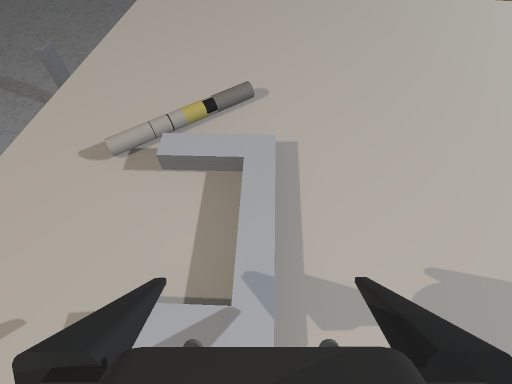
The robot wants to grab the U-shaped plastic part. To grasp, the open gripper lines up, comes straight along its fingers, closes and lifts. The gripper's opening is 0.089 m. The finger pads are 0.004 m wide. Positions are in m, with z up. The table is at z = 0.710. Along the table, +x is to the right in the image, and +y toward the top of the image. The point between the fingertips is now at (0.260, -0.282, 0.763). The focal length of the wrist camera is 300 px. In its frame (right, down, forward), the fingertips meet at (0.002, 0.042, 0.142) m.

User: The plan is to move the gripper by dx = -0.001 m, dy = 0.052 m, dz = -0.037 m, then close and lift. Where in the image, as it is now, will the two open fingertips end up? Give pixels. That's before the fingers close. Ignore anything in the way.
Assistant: (192, 222) and (325, 221)

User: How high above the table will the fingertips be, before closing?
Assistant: 0.016 m

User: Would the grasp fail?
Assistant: No
